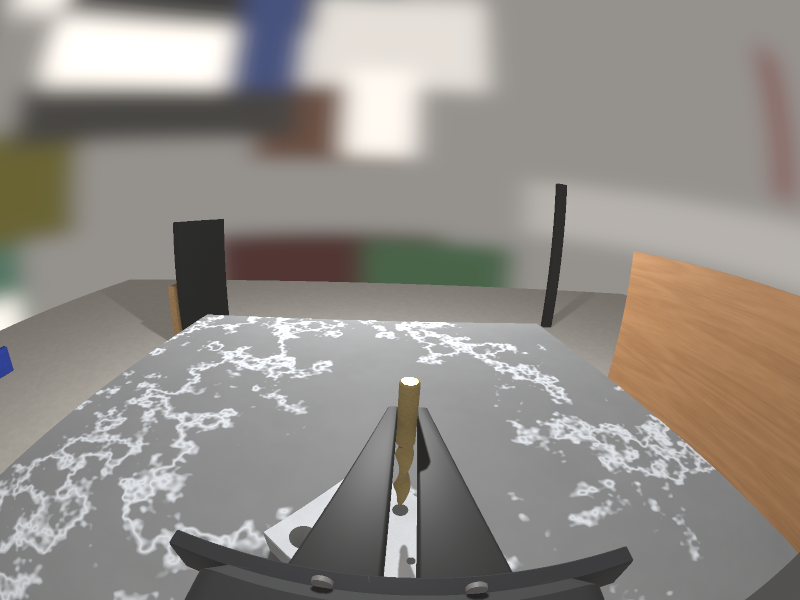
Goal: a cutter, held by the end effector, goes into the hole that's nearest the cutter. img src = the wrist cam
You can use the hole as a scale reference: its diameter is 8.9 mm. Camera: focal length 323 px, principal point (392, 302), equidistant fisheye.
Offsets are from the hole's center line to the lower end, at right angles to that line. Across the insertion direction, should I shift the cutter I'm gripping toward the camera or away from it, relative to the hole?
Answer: I should shift it away from the camera.
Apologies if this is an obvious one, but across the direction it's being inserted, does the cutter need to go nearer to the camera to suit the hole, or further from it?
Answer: further
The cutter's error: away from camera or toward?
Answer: Toward the camera.
